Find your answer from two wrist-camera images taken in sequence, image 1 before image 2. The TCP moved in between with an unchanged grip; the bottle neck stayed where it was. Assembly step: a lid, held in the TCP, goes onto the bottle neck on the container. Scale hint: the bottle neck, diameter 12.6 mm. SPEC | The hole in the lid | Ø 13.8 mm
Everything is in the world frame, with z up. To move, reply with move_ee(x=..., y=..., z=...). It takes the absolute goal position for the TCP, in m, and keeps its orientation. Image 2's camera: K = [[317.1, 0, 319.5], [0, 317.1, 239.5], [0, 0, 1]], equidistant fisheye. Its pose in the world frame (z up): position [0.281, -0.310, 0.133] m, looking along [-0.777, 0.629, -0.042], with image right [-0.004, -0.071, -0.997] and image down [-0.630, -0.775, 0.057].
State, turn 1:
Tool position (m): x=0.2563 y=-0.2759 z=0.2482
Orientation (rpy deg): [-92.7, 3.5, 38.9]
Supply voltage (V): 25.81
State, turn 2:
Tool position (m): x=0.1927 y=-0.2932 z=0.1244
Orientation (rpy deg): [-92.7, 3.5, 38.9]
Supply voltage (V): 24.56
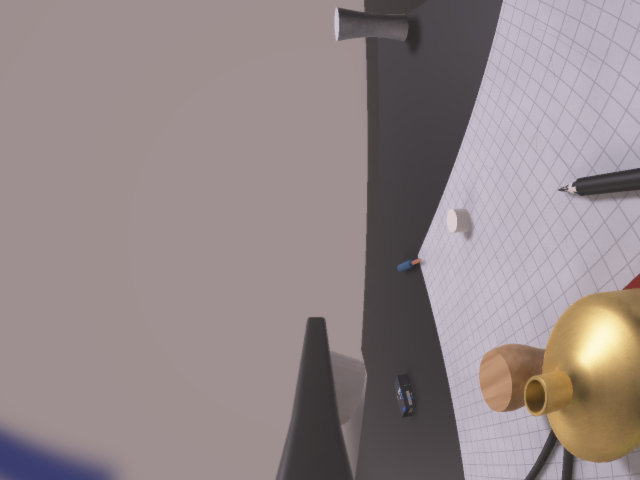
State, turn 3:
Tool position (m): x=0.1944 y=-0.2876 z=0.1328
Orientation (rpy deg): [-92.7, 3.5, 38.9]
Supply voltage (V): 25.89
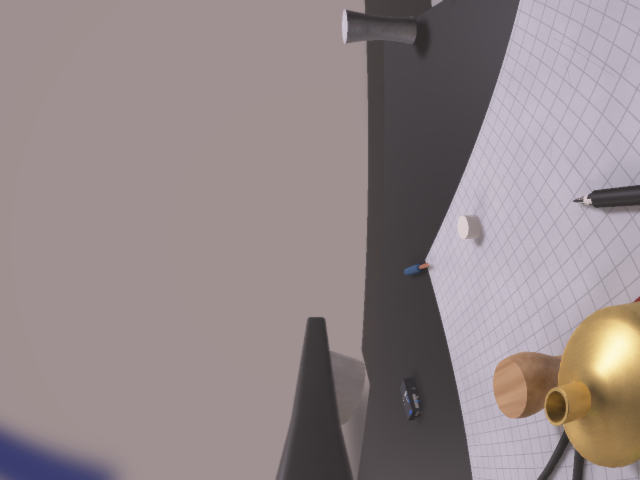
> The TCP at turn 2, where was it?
x=0.1927 y=-0.2932 z=0.1244
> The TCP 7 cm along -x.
move_ee(x=0.1244, y=-0.2876, z=0.1328)
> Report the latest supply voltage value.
25.89 V
